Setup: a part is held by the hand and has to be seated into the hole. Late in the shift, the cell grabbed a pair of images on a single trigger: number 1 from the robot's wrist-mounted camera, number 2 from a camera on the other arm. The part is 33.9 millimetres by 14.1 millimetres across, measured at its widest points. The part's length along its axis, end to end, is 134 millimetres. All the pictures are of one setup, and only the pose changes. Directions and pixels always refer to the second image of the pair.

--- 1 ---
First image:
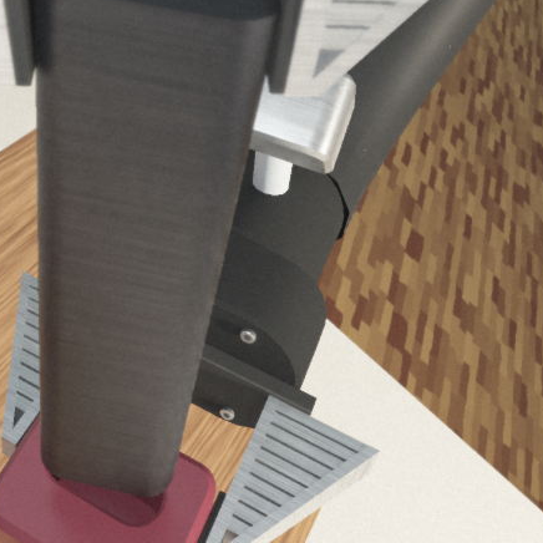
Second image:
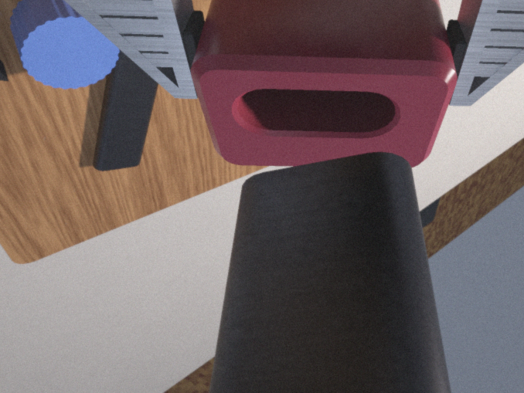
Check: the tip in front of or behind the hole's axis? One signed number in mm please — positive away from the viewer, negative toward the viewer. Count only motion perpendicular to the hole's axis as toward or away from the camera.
1
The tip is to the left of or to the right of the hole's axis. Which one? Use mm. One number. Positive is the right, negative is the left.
2
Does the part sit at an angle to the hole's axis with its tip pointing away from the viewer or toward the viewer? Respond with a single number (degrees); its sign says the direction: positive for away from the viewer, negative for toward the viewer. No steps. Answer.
6
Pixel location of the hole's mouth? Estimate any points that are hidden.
x=316, y=115
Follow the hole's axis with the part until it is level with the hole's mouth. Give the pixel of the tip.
x=326, y=119

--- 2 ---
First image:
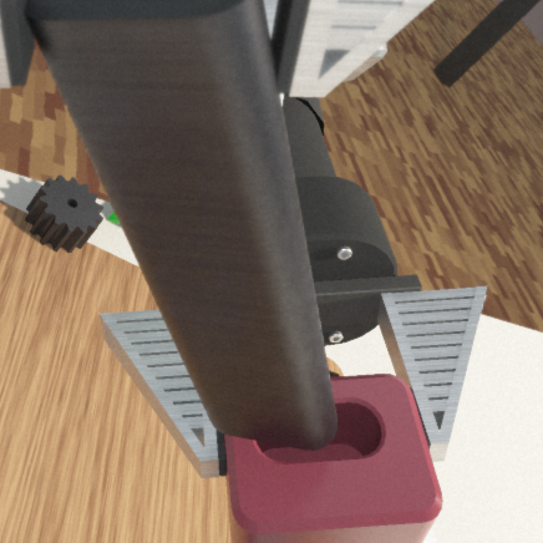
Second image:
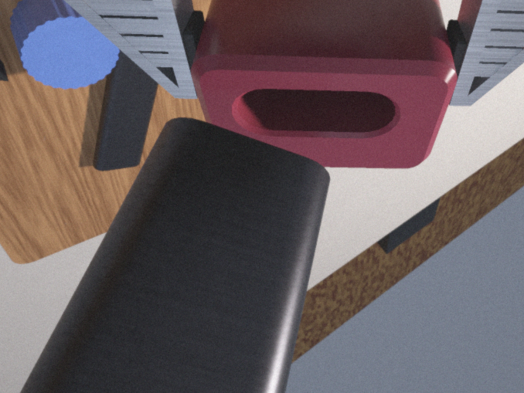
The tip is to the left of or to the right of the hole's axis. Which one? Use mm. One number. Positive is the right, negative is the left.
-13
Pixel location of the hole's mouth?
x=316, y=115
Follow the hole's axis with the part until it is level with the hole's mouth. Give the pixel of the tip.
x=255, y=113
